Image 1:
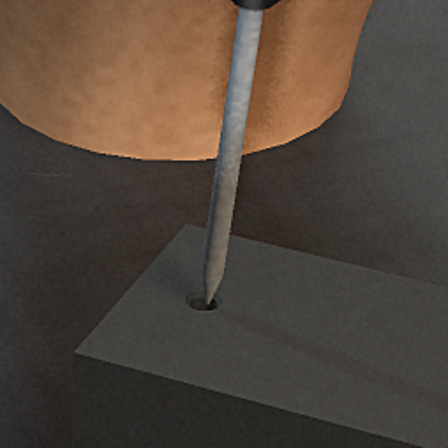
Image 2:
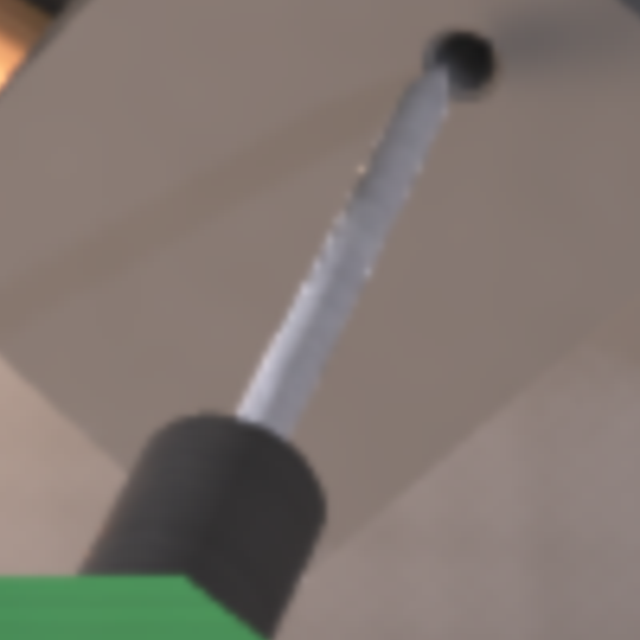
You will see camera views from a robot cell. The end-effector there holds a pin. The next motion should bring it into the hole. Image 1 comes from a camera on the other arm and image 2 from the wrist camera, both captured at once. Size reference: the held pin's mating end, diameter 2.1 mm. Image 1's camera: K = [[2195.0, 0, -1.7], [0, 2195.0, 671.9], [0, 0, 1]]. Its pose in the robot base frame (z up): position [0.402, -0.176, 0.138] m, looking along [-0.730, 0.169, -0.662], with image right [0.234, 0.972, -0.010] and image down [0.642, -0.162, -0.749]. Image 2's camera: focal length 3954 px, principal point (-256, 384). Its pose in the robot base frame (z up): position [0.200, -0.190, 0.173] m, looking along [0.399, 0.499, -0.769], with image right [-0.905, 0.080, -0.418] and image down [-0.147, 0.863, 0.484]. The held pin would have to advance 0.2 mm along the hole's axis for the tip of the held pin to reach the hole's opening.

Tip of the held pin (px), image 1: (207, 303)
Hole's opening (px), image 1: (203, 300)
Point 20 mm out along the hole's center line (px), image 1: (216, 96)
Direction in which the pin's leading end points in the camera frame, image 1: [-0.07, 0.78, 0.62]
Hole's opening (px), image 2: (463, 64)
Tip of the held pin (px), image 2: (442, 65)
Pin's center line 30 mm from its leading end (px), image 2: (228, 498)
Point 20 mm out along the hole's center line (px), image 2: (311, 294)
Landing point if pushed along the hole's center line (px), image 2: (443, 64)
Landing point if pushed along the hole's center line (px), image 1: (207, 305)
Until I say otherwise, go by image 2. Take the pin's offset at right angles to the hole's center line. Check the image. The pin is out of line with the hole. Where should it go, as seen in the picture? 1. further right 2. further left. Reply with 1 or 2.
1
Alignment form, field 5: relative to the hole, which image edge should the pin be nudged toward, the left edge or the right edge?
Right edge
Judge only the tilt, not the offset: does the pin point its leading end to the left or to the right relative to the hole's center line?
Left
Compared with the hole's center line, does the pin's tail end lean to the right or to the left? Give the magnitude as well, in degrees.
Right, 2°
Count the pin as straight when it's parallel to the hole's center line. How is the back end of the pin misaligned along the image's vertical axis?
Tilted down
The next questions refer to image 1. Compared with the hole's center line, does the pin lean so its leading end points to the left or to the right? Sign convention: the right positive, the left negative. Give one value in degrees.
-4
